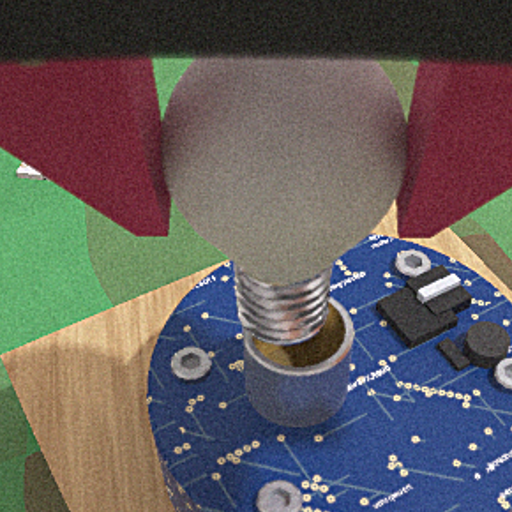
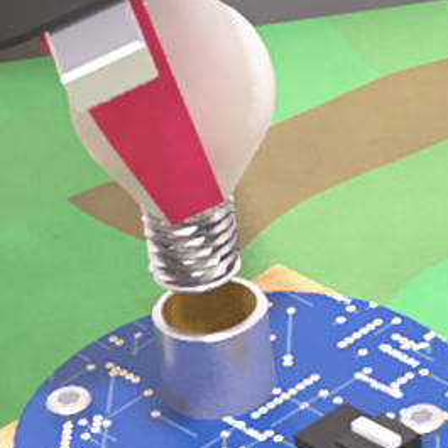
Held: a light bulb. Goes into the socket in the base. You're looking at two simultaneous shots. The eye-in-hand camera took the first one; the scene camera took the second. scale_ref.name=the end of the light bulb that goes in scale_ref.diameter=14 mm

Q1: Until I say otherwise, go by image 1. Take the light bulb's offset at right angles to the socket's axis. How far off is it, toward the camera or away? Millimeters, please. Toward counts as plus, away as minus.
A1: +1.0 mm

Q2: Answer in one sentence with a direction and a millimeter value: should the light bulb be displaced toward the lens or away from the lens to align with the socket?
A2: It should be displaced 1.0 mm away from the lens.

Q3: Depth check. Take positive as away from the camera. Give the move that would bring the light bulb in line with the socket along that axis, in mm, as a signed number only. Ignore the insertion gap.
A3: +1.0

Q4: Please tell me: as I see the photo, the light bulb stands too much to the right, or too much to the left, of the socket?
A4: Too much to the left

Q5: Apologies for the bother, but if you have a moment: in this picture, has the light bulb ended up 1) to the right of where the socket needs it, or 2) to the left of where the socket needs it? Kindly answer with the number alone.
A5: 2

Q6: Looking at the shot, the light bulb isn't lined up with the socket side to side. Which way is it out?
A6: Left
